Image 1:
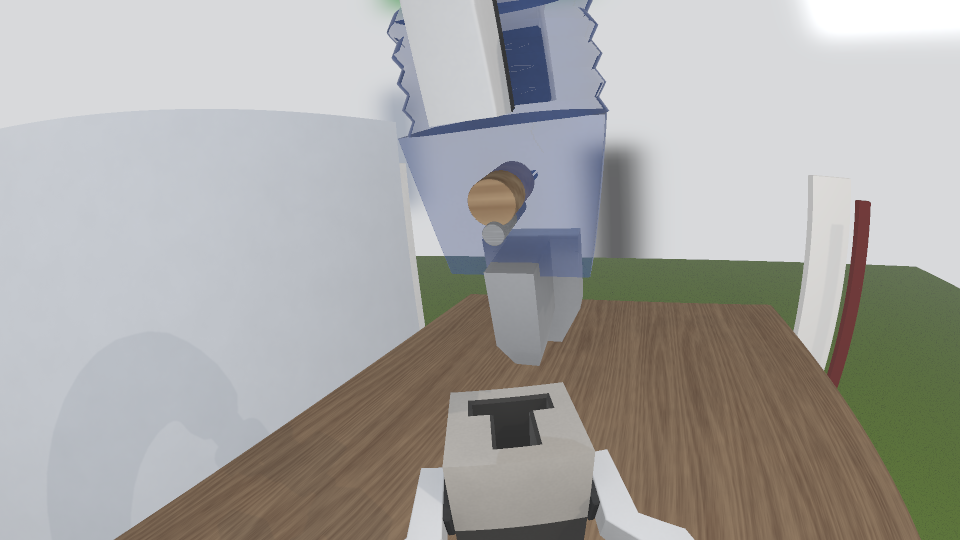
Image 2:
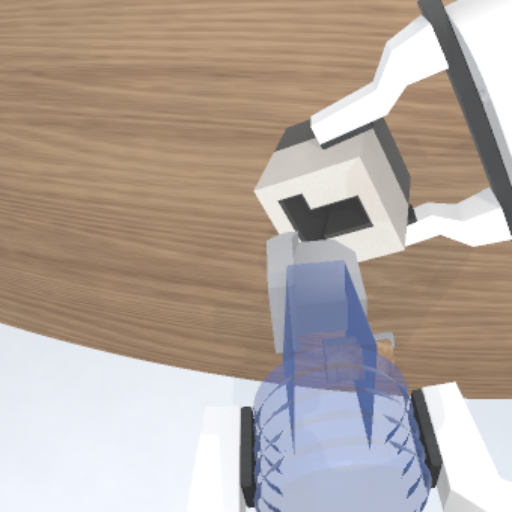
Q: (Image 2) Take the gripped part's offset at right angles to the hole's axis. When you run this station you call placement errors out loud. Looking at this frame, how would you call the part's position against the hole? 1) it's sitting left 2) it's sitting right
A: 1
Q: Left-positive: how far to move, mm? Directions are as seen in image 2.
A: -3.0 mm
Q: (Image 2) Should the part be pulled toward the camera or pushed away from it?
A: pushed
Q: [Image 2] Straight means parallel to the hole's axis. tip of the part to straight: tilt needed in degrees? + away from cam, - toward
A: -6°
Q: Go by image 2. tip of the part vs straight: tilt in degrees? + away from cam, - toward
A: +6°
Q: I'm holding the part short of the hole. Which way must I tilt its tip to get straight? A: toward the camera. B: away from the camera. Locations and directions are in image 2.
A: A
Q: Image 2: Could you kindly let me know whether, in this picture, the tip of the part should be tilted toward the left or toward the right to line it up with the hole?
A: The tip should be tilted toward the right.
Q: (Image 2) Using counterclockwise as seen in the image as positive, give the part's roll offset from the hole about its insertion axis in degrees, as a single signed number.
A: -23
